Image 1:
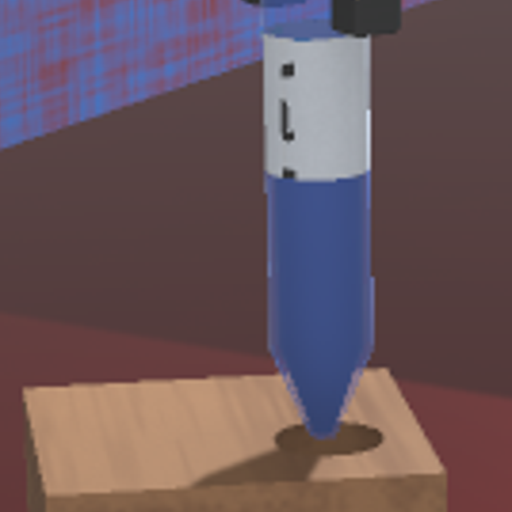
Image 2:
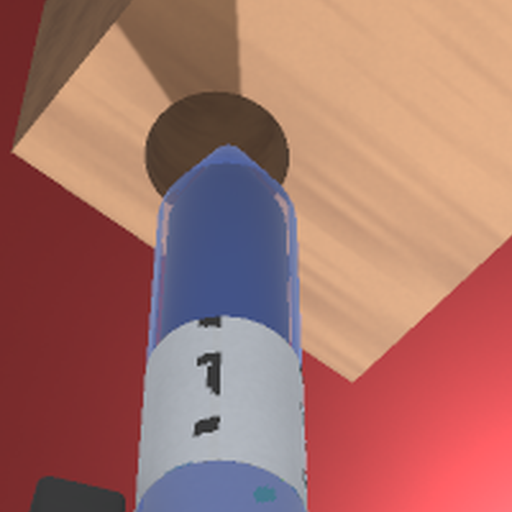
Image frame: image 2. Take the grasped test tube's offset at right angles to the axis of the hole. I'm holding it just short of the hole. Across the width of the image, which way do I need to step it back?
To the left.
